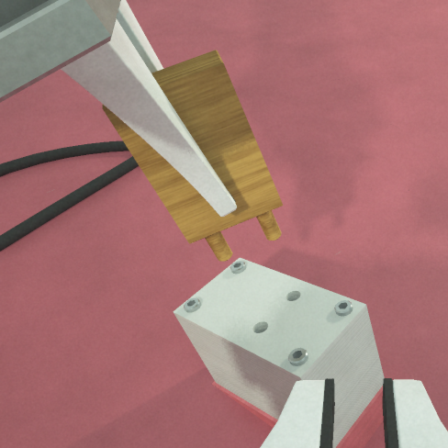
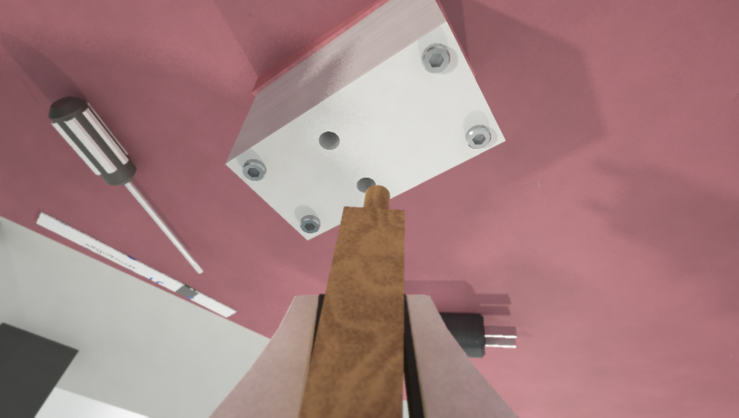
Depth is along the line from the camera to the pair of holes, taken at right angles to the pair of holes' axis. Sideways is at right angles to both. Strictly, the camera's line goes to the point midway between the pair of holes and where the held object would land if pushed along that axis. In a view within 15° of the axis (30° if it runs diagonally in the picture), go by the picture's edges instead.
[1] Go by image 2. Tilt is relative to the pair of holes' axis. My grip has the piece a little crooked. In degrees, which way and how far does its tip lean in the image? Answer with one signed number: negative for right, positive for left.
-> -5°
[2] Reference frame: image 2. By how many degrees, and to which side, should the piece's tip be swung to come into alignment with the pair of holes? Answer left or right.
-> 5 degrees, left
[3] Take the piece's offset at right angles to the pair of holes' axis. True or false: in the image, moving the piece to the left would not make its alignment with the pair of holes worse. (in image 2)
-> True
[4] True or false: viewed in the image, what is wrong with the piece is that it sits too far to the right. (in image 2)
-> True
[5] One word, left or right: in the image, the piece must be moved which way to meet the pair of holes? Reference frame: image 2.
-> left
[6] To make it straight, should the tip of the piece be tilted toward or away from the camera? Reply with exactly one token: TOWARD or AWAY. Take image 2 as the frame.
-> TOWARD
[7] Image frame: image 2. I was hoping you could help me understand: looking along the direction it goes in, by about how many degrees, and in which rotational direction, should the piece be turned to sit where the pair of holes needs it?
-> 34° counterclockwise
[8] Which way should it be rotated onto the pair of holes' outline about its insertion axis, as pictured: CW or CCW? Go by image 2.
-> CCW
